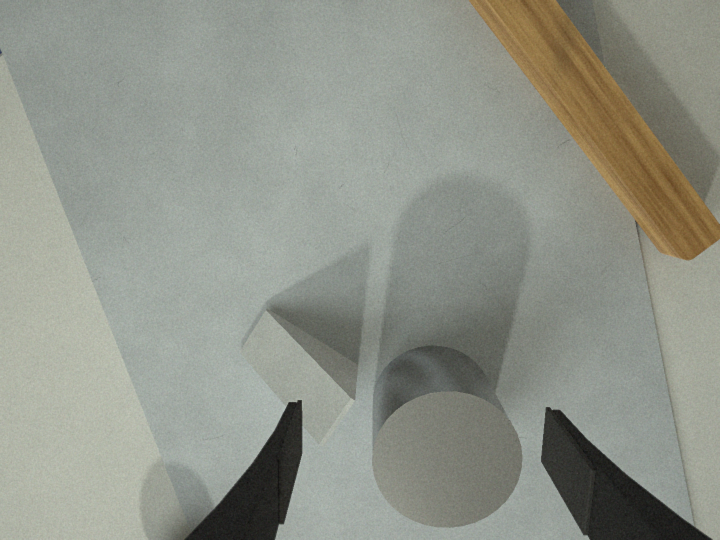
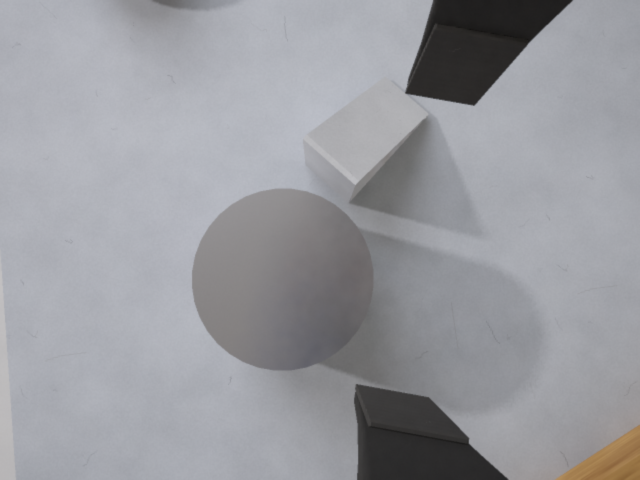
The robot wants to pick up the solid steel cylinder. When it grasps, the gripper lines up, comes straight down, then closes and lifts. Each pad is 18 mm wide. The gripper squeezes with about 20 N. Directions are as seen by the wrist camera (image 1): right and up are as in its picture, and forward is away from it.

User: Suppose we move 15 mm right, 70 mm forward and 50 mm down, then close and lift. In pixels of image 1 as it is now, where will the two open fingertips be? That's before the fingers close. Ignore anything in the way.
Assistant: (355, 490) and (519, 495)

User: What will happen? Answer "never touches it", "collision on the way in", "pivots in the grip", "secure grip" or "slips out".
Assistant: slips out
